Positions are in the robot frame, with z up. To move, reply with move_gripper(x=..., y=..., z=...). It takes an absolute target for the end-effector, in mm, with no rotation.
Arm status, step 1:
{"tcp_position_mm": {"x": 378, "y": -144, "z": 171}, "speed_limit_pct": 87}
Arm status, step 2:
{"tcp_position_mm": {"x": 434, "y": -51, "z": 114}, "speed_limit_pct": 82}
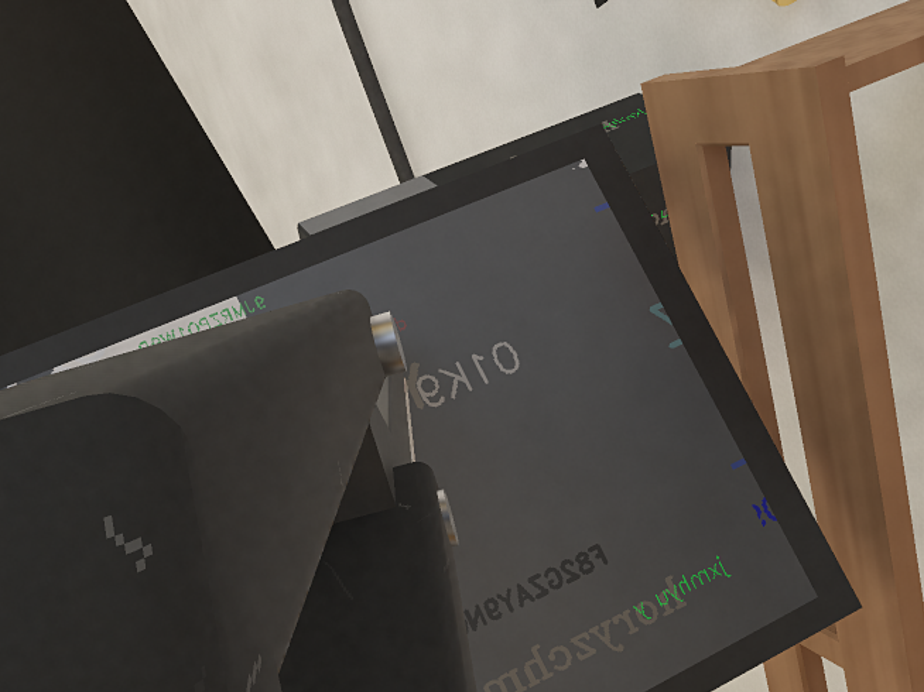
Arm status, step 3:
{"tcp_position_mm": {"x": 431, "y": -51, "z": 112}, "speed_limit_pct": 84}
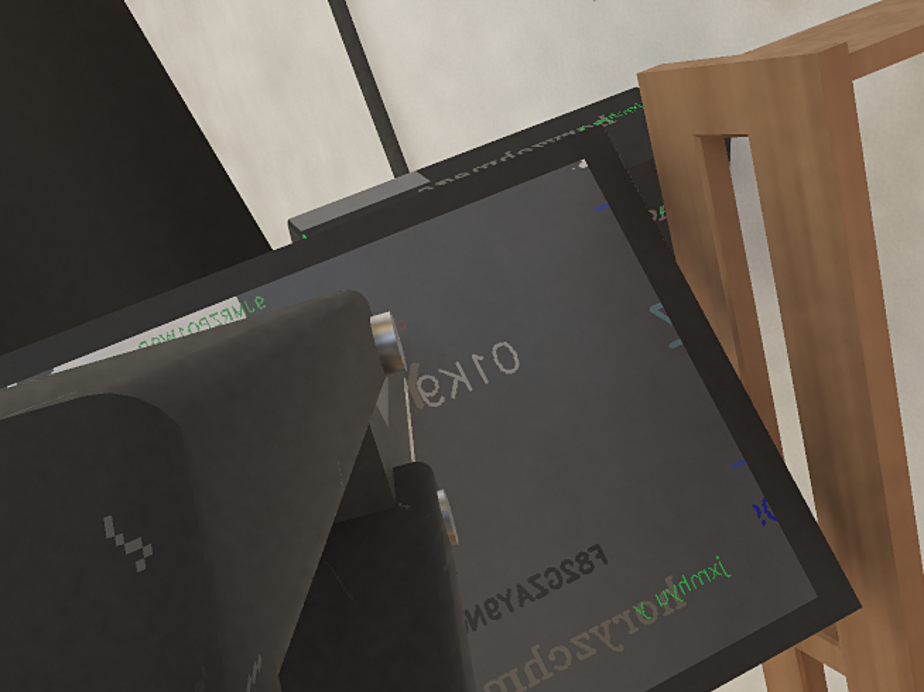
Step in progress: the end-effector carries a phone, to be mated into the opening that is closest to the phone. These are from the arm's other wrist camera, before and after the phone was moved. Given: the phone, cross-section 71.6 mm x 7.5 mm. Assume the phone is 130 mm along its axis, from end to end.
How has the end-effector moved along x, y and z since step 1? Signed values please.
{"x": 53, "y": 93, "z": -59}
